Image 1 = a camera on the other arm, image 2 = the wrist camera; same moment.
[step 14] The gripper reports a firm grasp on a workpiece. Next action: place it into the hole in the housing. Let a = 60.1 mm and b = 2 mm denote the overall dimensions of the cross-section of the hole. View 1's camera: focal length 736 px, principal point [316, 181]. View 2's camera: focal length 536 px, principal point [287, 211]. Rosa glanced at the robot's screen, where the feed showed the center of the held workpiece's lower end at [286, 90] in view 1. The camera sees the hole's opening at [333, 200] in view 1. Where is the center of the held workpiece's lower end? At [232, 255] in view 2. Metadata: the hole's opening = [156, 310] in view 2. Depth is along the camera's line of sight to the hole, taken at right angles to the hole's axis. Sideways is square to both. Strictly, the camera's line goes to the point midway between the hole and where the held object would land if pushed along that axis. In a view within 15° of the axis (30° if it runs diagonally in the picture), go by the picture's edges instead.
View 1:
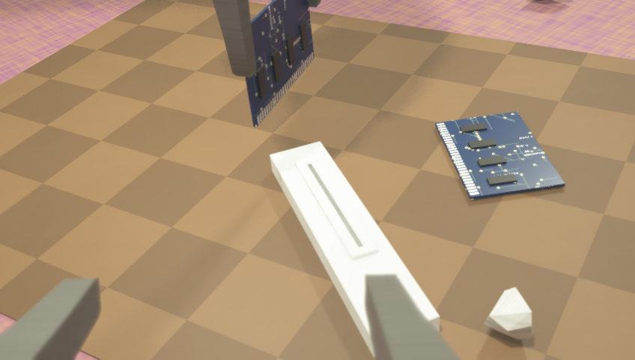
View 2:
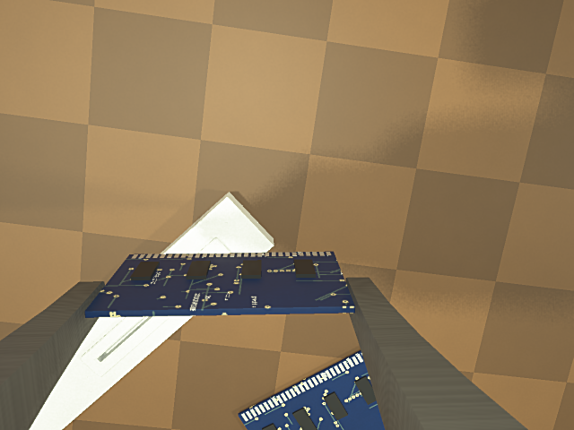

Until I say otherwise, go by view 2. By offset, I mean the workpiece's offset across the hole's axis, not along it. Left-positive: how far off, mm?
-16.7 mm

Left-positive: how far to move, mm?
16.7 mm

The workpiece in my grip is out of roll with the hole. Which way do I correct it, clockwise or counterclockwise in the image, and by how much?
Counterclockwise, by 42°.

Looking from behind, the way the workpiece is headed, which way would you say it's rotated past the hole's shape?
Clockwise.

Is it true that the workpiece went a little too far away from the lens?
No
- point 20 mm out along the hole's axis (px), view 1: [328, 160]
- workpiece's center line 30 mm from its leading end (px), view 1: [277, 24]
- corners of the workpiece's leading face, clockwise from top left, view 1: [310, 59], [313, 59], [258, 126], [254, 125]
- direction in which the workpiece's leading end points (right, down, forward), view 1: [0.09, 0.80, 0.59]
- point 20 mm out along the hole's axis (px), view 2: [144, 335]
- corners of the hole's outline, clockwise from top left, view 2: [97, 358], [213, 255], [217, 259], [101, 362]
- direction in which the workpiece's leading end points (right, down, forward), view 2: [-0.04, -0.24, 0.97]
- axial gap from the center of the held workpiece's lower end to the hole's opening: 30.2 mm
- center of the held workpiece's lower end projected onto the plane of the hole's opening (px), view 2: [237, 227]
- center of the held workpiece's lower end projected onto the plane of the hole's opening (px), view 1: [293, 149]
